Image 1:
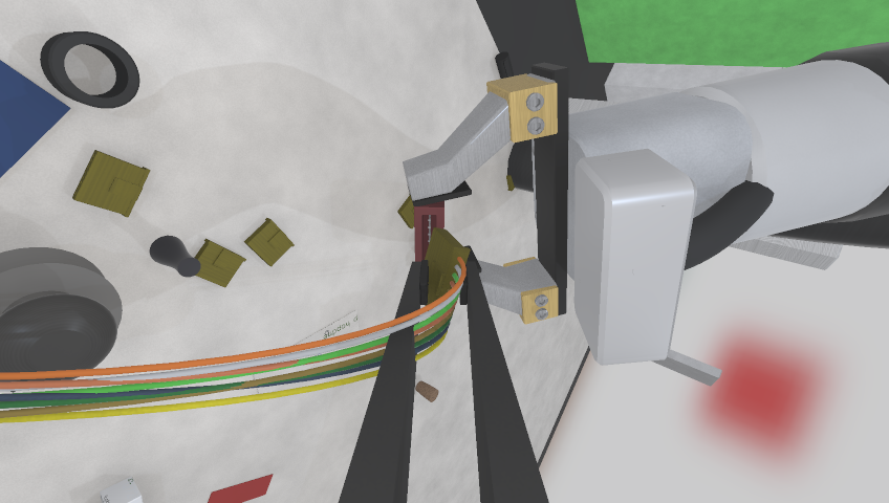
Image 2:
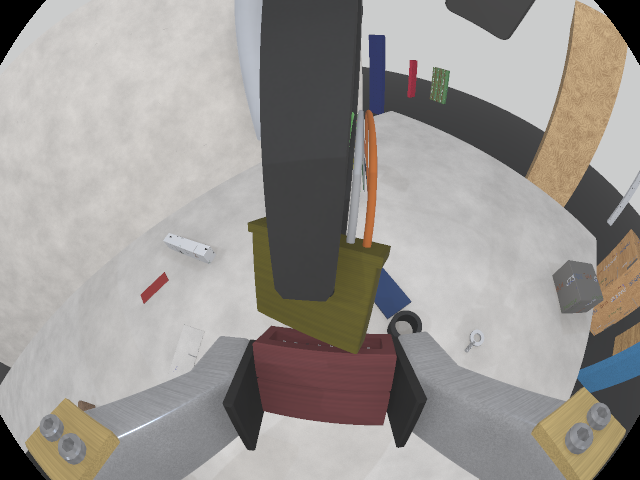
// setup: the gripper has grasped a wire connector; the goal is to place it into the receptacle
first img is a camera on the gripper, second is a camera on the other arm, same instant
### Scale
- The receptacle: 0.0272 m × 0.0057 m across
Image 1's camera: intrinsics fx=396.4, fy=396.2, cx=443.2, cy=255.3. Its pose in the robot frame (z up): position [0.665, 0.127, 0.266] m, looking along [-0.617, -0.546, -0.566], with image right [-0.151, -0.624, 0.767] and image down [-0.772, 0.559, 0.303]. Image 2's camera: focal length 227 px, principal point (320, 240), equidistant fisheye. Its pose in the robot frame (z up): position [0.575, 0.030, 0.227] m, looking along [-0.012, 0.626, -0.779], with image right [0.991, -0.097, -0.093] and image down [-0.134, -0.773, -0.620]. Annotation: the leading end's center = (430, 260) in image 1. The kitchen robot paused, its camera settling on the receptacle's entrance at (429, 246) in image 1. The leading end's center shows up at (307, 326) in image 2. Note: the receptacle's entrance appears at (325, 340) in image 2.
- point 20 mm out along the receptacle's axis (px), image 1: (427, 273)
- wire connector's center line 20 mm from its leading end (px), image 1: (447, 282)
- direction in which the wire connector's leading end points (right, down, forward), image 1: [-0.31, -0.38, 0.87]
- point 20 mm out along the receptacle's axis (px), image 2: (326, 259)
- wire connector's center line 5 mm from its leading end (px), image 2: (308, 310)
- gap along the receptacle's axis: 3.8 mm
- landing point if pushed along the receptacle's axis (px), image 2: (307, 340)
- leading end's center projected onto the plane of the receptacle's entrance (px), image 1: (431, 255)
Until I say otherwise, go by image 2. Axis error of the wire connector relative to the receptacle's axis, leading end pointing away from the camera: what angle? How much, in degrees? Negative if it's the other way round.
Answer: +19
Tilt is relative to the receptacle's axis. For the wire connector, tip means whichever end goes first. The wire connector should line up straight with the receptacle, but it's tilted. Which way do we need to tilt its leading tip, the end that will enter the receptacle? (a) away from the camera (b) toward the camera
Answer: b
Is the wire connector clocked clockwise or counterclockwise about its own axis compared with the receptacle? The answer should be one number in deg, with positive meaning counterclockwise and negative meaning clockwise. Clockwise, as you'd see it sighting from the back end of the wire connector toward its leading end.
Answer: -17
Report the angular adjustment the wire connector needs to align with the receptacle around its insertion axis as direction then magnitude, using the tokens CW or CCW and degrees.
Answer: CCW 17
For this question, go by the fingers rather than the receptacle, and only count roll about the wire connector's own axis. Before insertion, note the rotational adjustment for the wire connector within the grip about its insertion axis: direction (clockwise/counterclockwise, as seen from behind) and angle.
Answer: Counterclockwise, 17°
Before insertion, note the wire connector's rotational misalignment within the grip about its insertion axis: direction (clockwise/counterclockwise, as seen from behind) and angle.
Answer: Clockwise, 17°
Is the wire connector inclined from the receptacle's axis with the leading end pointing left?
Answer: yes
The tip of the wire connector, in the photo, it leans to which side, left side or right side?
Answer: left
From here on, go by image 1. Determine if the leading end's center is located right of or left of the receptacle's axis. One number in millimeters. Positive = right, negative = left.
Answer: +1.0
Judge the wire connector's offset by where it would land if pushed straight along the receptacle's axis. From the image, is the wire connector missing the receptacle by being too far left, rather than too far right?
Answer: No
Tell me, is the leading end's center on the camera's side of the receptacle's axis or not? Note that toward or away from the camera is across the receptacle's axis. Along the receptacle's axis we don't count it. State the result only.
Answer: no
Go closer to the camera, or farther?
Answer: Closer.
